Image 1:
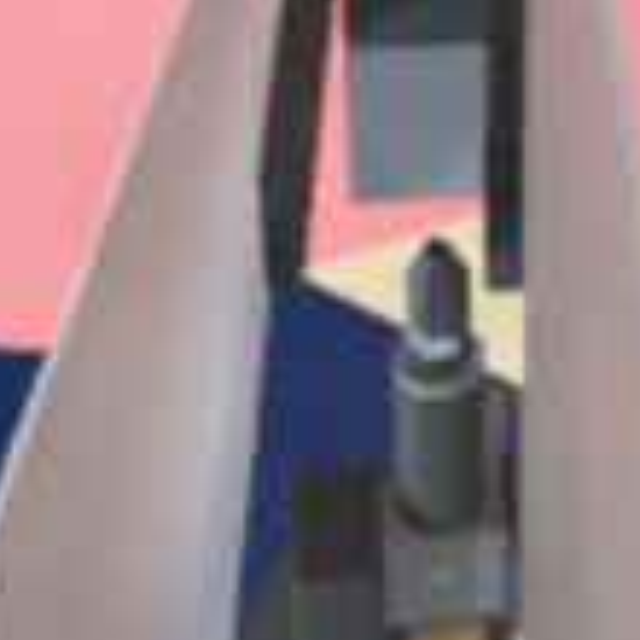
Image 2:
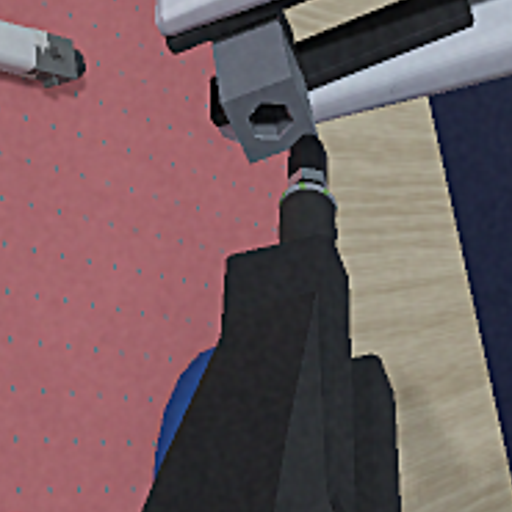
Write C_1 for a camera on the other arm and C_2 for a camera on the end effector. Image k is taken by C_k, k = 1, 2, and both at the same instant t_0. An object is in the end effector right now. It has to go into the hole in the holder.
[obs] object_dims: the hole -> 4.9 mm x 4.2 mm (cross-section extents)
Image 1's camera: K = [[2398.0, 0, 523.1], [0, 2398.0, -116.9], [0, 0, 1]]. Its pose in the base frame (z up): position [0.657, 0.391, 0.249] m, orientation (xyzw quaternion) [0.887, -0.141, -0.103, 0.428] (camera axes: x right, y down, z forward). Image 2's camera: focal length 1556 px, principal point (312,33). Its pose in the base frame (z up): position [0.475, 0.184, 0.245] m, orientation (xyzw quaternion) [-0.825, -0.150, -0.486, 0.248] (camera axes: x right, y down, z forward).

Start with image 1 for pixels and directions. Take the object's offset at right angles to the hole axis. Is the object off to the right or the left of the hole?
It's off to the right.
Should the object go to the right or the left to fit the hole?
It should go to the left.
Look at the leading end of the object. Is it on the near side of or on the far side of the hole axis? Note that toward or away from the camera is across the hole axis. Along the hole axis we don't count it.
near side
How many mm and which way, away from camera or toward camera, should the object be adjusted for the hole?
3.4 mm away from the camera.
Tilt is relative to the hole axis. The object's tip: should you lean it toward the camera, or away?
away
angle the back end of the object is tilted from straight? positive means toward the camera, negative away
-8°
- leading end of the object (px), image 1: (437,246)
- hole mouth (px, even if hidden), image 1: (418,159)
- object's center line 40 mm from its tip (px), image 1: (442,594)
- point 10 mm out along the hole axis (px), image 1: (421,276)
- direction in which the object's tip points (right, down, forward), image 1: [0.01, -0.75, -0.66]
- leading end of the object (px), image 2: (308,139)
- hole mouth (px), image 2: (270,121)
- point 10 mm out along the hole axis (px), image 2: (281,174)
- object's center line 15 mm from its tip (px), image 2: (307,232)
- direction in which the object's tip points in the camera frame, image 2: [0.00, -0.56, 0.83]
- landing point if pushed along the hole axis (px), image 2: (302,117)
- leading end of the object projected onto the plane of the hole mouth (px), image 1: (436,193)
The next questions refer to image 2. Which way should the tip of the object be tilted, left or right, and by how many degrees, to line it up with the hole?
Left, 8 degrees
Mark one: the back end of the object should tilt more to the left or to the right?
right
